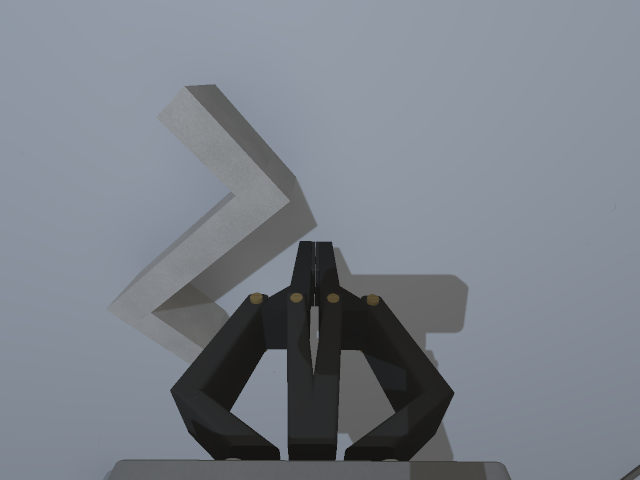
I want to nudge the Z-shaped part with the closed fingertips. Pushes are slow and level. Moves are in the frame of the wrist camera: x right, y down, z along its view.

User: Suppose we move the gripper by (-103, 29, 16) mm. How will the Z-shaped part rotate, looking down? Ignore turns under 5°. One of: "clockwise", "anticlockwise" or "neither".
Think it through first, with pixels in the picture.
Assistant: The push goes from (315, 259) to (138, 307).
In the picture, it goes mostly left.
The center of mass is at (201, 242).
The push's line passes below the center of mass.
Pushing left, below the center of mass, turns it clockwise.
Answer: clockwise
